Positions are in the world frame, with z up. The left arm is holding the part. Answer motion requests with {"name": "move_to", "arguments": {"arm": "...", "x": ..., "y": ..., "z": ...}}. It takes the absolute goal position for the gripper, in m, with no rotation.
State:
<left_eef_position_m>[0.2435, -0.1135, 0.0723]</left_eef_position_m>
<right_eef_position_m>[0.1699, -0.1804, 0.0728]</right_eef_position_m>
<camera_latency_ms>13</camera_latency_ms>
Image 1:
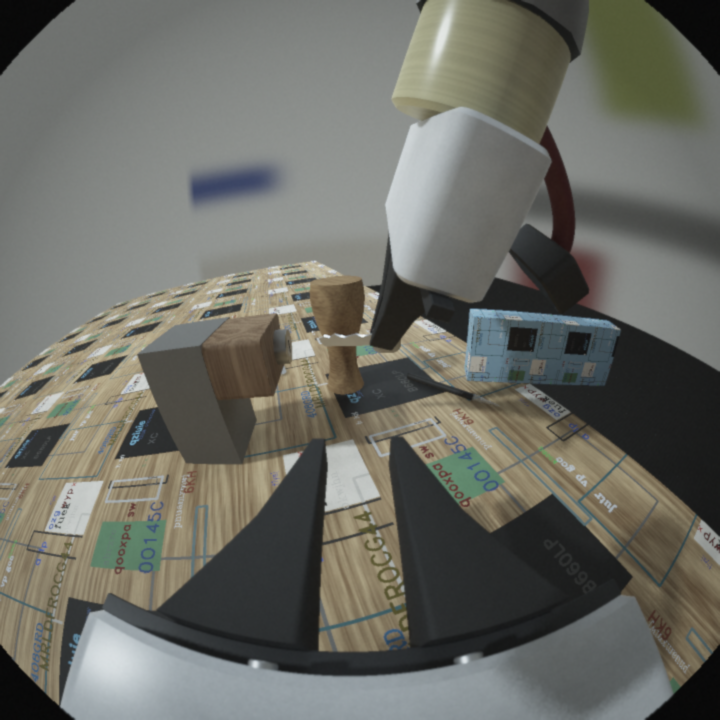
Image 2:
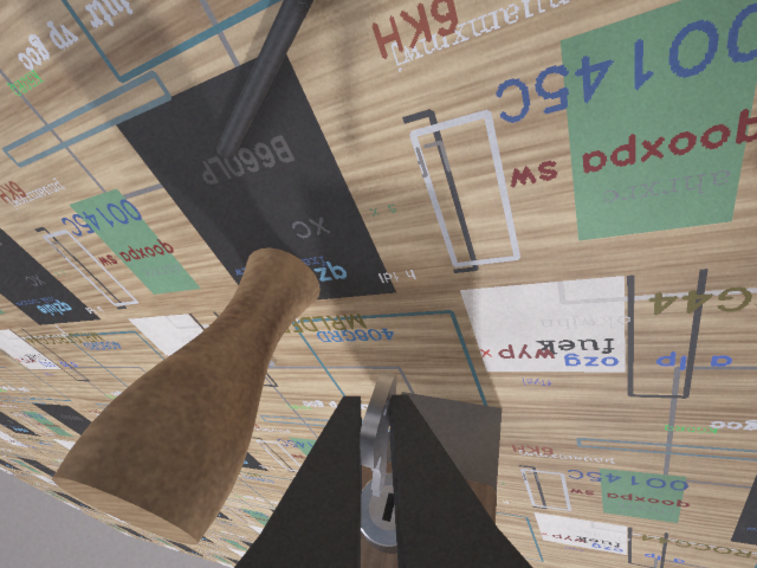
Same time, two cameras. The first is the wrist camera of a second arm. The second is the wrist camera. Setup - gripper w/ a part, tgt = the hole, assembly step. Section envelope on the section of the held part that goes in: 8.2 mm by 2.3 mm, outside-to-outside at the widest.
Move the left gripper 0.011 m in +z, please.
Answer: {"name": "move_to", "arguments": {"arm": "left", "x": 0.2435, "y": -0.1135, "z": 0.0833}}
